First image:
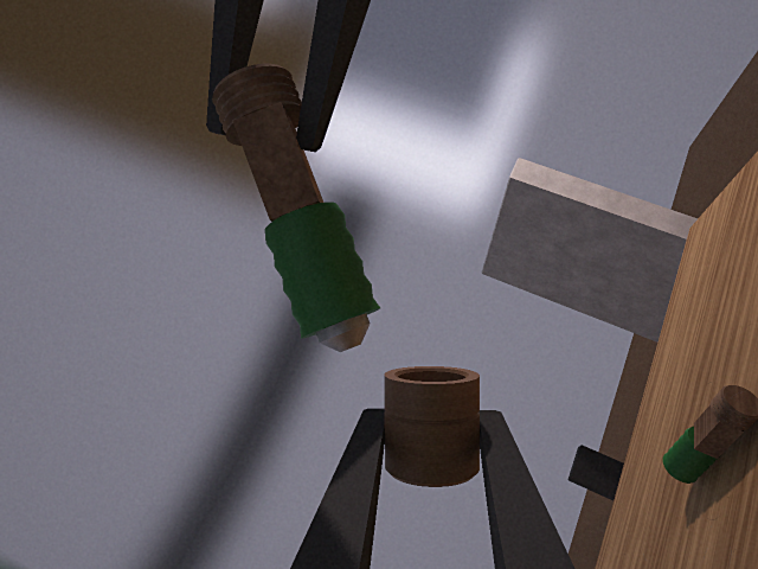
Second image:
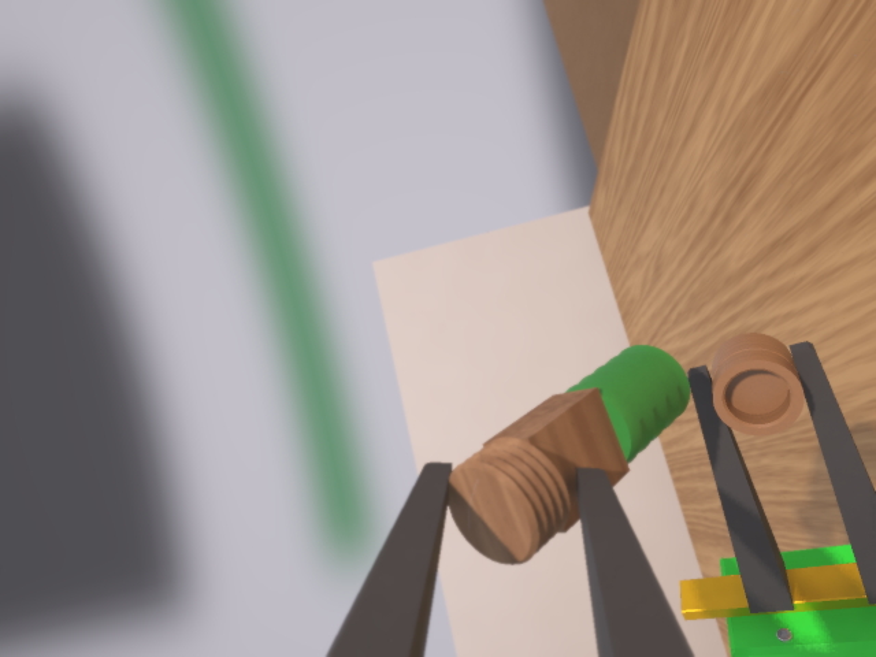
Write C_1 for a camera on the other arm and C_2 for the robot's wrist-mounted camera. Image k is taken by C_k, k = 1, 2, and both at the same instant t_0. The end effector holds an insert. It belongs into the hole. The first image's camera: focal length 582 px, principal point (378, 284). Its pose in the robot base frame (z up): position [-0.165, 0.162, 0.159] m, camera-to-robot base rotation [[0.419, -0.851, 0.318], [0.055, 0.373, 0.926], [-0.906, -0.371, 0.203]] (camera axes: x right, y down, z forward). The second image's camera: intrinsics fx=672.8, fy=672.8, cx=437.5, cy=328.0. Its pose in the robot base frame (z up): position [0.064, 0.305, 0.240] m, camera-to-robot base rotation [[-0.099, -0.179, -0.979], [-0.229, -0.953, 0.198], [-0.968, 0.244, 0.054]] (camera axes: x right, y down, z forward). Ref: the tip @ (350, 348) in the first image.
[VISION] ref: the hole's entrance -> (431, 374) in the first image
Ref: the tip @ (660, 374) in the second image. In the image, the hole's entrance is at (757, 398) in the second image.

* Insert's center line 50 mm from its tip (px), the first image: (287, 182)
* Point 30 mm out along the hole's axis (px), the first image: (431, 252)
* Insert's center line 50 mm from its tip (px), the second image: (566, 451)
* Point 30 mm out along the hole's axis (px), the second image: (766, 450)
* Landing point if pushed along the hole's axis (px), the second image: (661, 369)
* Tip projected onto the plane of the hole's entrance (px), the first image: (350, 363)

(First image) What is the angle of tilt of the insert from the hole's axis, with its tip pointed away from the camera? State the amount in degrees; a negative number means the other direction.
-7

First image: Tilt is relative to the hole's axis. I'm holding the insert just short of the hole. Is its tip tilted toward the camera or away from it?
Toward the camera.

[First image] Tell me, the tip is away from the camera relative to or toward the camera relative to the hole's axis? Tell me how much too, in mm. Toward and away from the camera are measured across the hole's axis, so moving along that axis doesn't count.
Away, 17 mm

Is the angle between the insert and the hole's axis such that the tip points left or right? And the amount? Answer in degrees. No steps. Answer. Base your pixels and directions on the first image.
Right, 21 degrees
